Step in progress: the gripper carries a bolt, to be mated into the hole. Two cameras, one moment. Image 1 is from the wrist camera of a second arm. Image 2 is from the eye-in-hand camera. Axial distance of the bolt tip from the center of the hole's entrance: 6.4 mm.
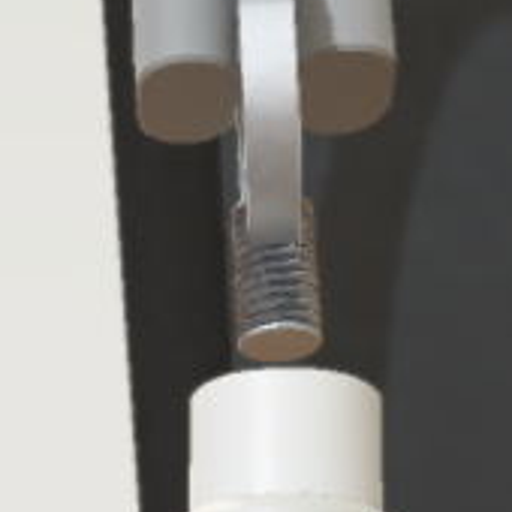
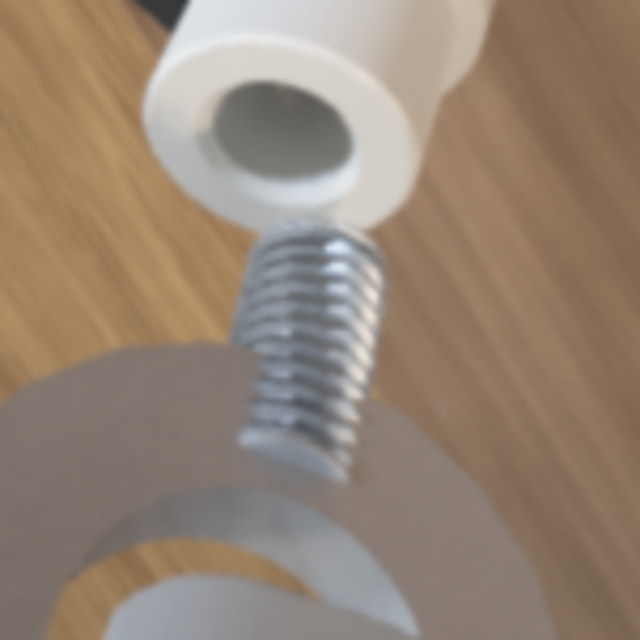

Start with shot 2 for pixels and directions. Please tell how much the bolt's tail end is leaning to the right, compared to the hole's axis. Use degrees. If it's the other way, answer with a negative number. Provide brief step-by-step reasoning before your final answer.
Tip at [320, 262]
10 mm back along its center line: [287, 417]
If it were straight, that would be at [267, 415]
The difference has a component of 20.0 px to the right
At about 19.47 px/mm, that's 20.0 / 19.47 = 1.0 mm
Its tail end leans asin(1.0 / 10) = 6° that way, so its tip points to the left
So: 6

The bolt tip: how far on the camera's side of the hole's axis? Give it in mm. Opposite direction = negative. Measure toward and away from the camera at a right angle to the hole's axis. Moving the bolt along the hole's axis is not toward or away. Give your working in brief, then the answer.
Shot 2: tip at [320, 262], hole at [278, 144]
Shot 1: tip at [280, 345], hole at [285, 397]
Let g be the gap along the axis, d the offset away from shot 2's camera, and s the offset to the right in shot 2
s ≈ 4.6 mm
In shot 2 it looks 5.1 mm out along the axis: 0.75 g + 0.66 d - 0.02 s = 5.1
In shot 1 it looks -0.4 mm across the axis (right is positive): 0.98 d - 0.21 s = -0.4
Solving: g = 6.4 mm, d = 0.6 mm
So: -0.6

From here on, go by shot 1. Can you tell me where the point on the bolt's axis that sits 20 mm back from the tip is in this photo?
[268, 157]

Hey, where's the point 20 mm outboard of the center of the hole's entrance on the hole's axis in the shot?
[284, 188]

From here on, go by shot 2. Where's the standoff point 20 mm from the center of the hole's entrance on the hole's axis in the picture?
[161, 441]

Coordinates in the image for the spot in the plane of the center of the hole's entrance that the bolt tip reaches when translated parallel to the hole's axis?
[350, 176]

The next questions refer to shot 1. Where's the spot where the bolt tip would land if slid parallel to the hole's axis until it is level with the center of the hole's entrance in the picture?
[280, 412]
